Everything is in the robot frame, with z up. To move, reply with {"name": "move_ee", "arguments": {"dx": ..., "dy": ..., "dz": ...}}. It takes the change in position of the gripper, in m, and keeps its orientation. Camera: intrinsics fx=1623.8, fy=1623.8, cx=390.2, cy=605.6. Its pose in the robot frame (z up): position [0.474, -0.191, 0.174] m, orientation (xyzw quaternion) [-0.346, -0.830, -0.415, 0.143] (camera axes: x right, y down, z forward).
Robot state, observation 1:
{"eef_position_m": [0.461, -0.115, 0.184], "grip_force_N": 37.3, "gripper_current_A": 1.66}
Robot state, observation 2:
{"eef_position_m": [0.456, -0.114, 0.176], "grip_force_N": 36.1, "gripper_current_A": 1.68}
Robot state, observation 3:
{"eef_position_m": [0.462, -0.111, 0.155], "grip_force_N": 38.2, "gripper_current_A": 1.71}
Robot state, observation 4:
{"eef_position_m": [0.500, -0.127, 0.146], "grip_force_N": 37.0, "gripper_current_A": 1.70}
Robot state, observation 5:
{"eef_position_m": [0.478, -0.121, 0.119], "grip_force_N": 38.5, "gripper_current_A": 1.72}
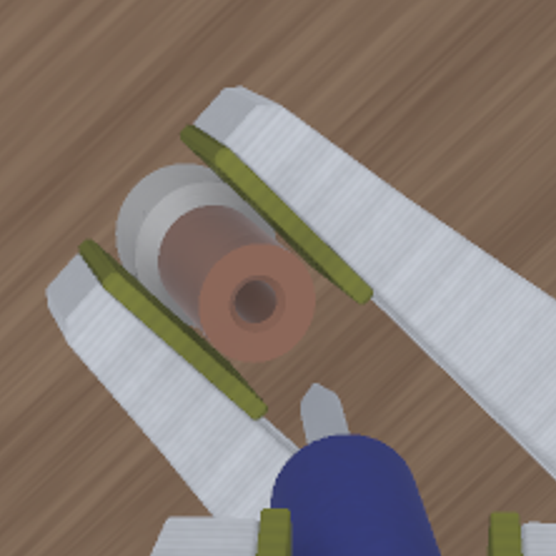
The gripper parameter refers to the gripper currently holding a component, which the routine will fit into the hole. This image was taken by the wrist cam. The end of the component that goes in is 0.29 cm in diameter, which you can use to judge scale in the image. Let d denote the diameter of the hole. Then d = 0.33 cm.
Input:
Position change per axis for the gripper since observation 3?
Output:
[0.016, -0.010, -0.036]
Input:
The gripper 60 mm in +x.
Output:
{"name": "move_ee", "arguments": {"dx": 0.060, "dy": 0.000, "dz": 0.000}}
